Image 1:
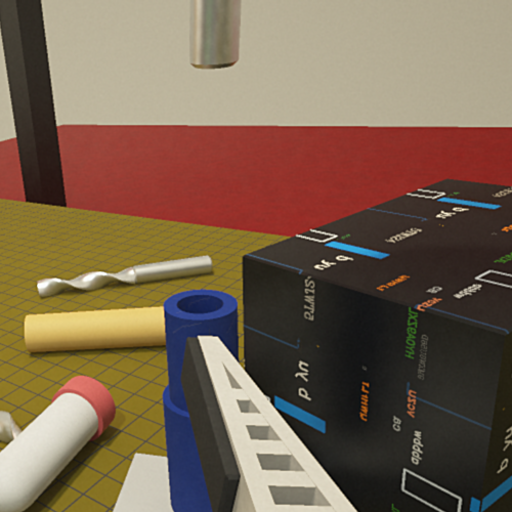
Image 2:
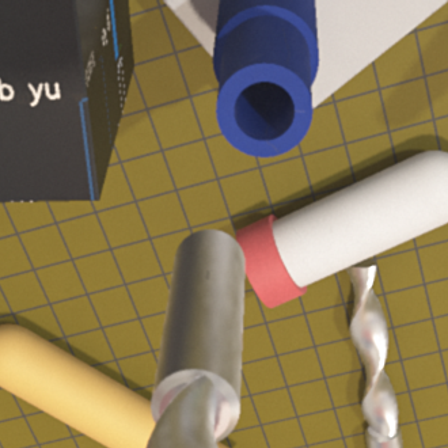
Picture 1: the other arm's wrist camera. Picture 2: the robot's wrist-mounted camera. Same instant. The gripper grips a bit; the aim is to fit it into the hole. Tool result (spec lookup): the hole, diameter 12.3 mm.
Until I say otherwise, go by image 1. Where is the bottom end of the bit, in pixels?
(213, 65)

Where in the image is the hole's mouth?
(199, 303)

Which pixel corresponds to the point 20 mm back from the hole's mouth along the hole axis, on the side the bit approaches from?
(196, 233)

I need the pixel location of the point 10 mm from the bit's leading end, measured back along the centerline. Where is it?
(214, 21)

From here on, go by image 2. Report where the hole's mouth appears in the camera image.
(264, 111)

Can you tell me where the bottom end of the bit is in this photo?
(210, 260)

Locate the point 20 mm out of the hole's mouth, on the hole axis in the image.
(263, 153)

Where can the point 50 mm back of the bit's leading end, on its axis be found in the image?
(194, 414)

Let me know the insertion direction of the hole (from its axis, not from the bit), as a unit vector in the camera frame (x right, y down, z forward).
[0.03, -0.64, 0.77]

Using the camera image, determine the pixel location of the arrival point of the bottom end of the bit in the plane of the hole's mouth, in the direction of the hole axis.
(223, 114)

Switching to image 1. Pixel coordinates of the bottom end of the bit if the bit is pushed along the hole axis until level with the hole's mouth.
(221, 294)

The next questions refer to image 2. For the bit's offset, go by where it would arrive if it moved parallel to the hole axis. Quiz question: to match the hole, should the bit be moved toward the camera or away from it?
Toward it

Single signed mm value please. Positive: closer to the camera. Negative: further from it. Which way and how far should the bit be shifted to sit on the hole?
1

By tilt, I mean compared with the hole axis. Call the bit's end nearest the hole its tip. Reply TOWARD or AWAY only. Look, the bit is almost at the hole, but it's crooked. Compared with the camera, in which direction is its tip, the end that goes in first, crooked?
AWAY

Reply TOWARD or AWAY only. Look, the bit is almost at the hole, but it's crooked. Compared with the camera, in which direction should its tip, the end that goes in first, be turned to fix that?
TOWARD
